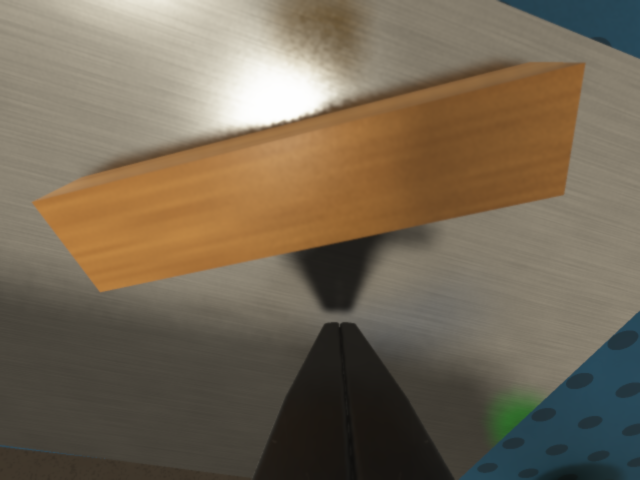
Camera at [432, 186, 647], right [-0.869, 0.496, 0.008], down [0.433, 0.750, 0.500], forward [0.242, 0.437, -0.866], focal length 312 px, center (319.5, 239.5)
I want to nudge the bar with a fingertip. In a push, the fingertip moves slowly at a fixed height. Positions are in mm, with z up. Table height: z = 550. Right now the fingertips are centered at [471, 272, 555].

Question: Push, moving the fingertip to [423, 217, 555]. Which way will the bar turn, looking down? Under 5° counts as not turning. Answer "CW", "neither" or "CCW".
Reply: CCW

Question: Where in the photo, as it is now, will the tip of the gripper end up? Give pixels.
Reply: [396, 147]

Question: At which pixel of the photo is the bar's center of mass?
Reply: [299, 185]

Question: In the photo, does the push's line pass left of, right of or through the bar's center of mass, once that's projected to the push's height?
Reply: Right of it

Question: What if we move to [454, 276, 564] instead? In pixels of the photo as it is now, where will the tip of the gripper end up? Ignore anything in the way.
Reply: [386, 334]

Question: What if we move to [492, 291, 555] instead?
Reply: [318, 371]

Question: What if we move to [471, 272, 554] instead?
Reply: [339, 324]

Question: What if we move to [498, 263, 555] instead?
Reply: [270, 337]
